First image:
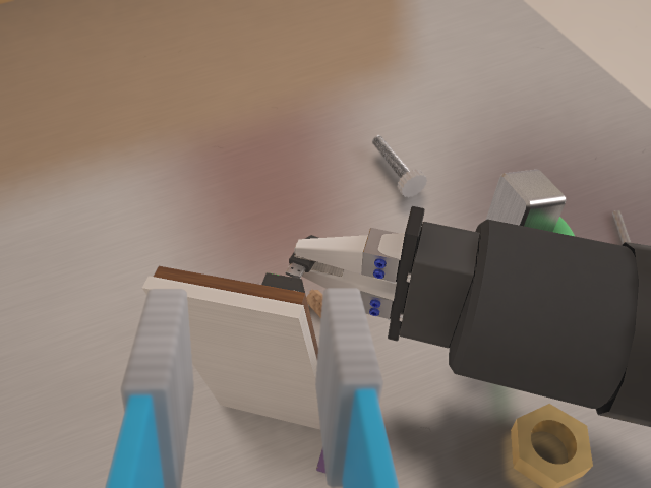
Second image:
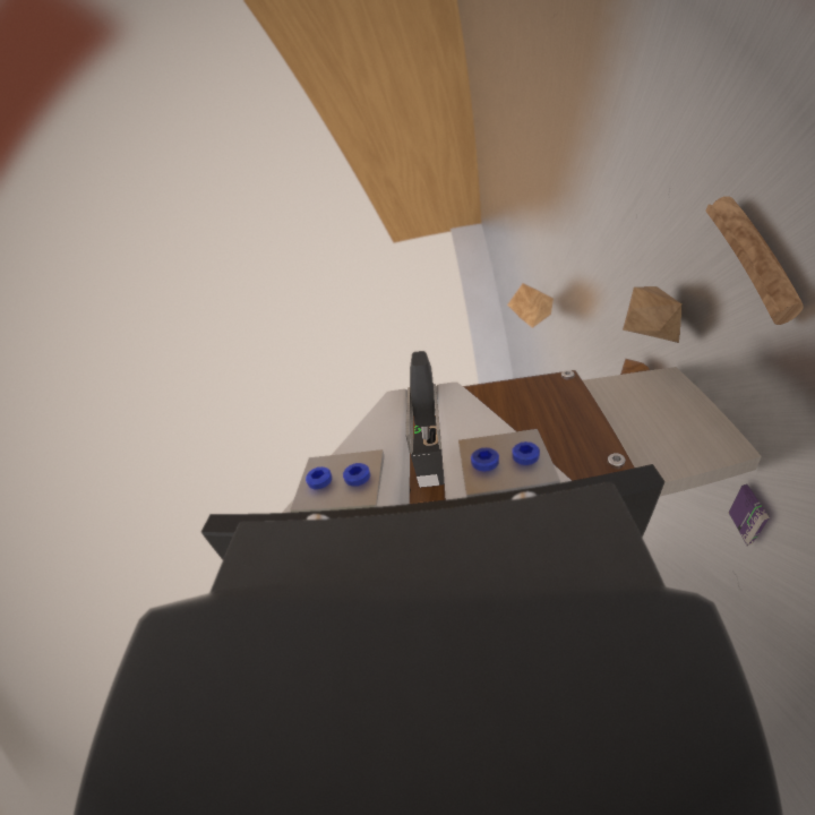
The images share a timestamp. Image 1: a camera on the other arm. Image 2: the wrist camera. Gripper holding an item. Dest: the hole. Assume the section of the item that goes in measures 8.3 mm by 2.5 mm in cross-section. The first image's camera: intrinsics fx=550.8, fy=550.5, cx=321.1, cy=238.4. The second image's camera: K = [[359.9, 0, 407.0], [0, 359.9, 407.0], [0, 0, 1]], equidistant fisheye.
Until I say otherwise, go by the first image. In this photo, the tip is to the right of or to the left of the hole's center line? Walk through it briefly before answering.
Tip at [292, 275], hole at [286, 282]
Gap along the axis ≈ 3.6 mm
Pushed straight in, it lands at [290, 282]
Its miss has a component of 3.6 px to the right
Scale that way ≈ 2.06 px/mm
Offset = 3.6 / 2.06 = 1.7 mm
So: Right
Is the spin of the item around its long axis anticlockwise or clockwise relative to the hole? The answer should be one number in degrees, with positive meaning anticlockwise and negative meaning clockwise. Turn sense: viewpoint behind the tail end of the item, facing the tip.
5
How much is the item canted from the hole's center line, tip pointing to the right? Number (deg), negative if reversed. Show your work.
Tip at [292, 275]
10 mm back along its center line: [301, 261]
If it were straight, that would be at [298, 259]
The difference has a component of 3.8 px to the right
At about 2.01 px/mm, that's 3.8 / 2.01 = 1.9 mm
Its tail end leans asin(1.9 / 10) = 11° that way, so its tip points to the left
So: -11
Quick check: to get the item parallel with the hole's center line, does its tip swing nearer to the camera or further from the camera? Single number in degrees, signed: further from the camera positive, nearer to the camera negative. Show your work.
Tip at [292, 275]
10 mm back along its center line: [301, 261]
If it were straight, that would be at [298, 259]
The difference has a component of 0.9 px further from the camera
At about 1.05 px/mm, that's 0.9 / 1.05 = 0.9 mm
Its tail end leans asin(0.9 / 10) = 5° that way, so its tip points nearer to the camera
So: 5
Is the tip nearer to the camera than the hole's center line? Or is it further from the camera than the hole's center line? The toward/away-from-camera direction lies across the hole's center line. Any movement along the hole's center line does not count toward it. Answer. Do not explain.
Nearer
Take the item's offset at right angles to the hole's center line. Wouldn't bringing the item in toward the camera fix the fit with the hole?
No
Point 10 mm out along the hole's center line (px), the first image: [292, 265]
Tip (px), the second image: [426, 430]
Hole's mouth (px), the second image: [431, 435]
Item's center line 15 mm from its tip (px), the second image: [422, 393]
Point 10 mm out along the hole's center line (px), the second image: [425, 410]
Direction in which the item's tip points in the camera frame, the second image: [0.10, 0.76, 0.64]
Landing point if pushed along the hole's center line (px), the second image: [428, 440]
